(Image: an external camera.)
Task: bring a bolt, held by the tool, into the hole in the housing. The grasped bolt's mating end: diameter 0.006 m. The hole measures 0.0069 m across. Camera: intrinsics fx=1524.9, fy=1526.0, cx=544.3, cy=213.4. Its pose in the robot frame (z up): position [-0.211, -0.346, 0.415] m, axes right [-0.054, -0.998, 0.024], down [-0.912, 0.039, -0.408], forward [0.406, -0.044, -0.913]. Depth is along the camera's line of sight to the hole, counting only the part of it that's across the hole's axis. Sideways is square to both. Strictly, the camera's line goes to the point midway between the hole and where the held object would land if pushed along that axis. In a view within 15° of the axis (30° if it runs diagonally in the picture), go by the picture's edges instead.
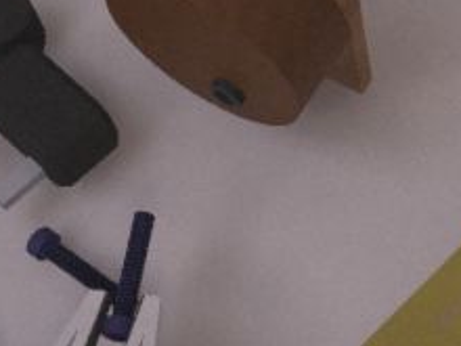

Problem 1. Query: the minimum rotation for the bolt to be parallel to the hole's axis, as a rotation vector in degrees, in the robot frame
[0, 0, -22]
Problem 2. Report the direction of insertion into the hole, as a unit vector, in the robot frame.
[0.86, -0.51, 0.00]
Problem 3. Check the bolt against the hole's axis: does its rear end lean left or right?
Right
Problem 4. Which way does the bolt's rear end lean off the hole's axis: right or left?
Right
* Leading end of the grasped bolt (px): [145, 215]
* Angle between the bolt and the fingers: 20°
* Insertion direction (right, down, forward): [0.46, -0.81, 0.37]
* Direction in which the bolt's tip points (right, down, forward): [0.10, -0.91, 0.40]
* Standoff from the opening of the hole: 41.4 mm
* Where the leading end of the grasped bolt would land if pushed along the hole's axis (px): [225, 99]
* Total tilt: 22°
